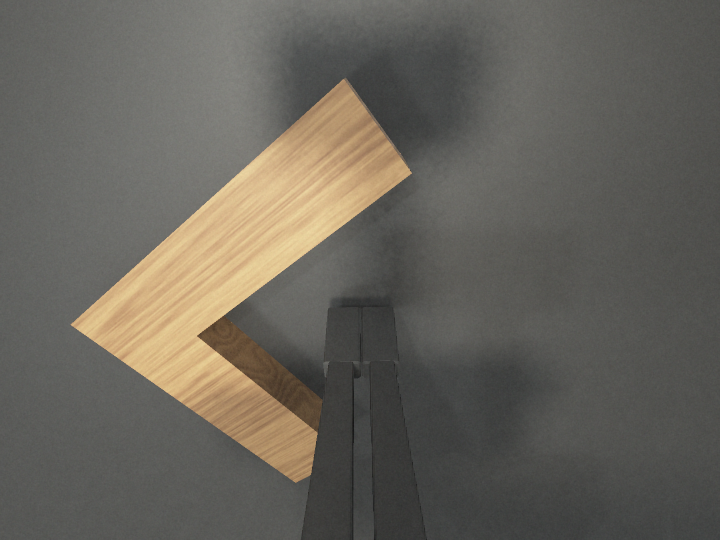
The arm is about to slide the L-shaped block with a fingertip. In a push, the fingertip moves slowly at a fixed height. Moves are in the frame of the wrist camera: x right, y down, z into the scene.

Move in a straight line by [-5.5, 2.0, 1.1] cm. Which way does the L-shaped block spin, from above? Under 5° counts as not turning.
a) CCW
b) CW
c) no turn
b
